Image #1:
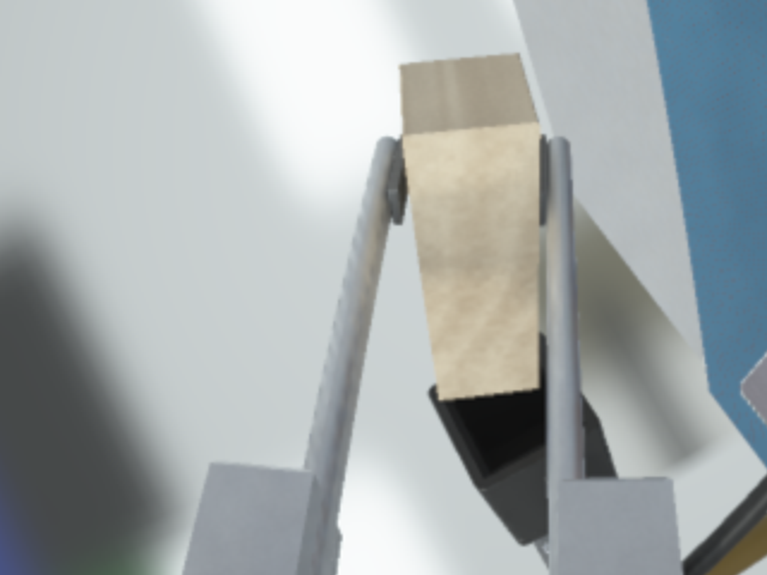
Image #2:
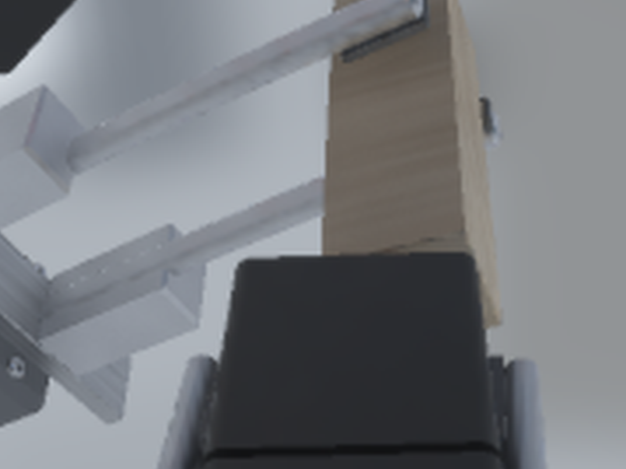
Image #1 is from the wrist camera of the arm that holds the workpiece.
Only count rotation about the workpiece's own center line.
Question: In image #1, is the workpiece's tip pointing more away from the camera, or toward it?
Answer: away

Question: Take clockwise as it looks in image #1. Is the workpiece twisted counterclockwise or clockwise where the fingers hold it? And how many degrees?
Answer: counterclockwise, 10°

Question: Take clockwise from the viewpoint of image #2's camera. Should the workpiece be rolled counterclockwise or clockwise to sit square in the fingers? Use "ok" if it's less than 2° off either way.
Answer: counterclockwise

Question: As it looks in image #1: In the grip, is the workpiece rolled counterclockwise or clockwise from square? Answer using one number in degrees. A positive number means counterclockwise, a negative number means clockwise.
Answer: 10
